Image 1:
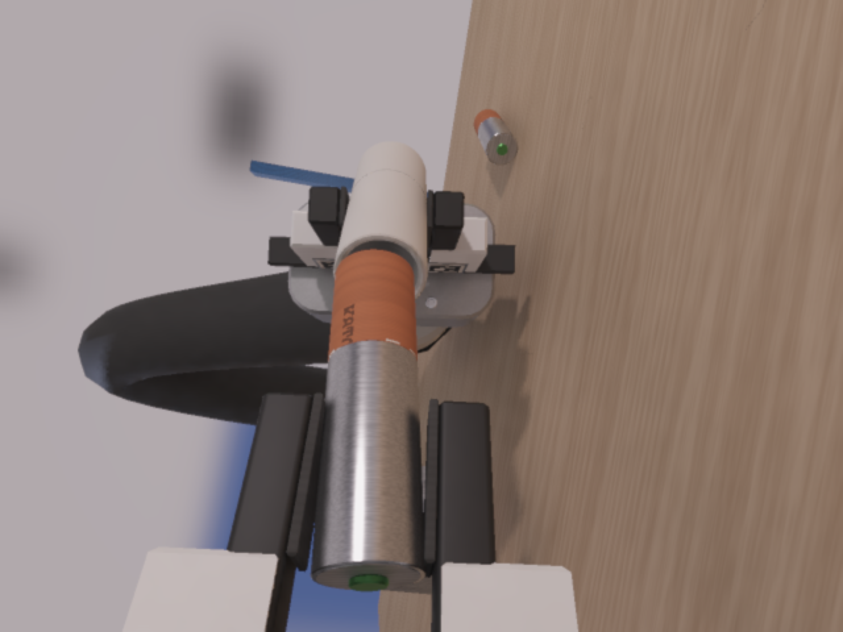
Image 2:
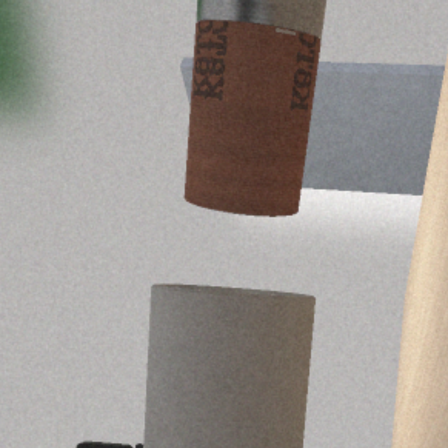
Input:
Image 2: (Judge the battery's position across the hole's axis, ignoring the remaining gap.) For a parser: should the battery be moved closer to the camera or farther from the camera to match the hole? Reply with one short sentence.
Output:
It should be moved closer to the camera.

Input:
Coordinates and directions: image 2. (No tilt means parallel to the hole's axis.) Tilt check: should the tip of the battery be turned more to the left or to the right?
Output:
right

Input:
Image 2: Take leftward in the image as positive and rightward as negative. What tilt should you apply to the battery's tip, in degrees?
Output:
-2°

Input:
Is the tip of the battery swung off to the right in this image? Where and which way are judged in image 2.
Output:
No.

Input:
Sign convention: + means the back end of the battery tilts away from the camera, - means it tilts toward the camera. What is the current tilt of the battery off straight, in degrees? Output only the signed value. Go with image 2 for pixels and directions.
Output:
-13

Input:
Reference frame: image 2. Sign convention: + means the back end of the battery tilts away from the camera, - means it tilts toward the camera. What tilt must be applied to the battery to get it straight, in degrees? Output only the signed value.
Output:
+13
